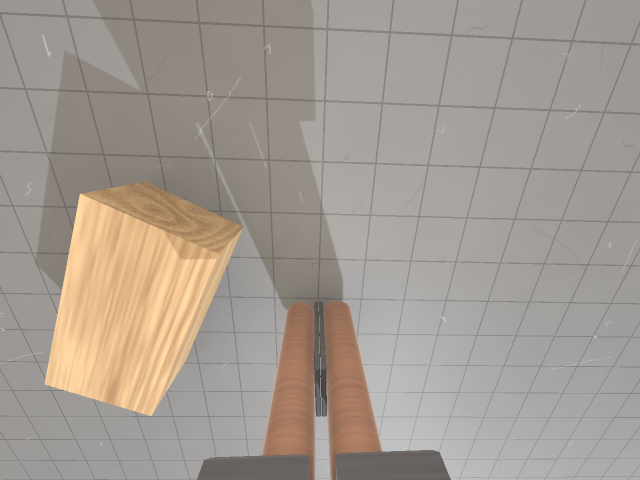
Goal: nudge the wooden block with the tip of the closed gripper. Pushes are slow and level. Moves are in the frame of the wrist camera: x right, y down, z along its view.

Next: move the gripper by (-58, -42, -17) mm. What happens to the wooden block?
It slides, and turns counterclockwise by about 35° (seen from above).
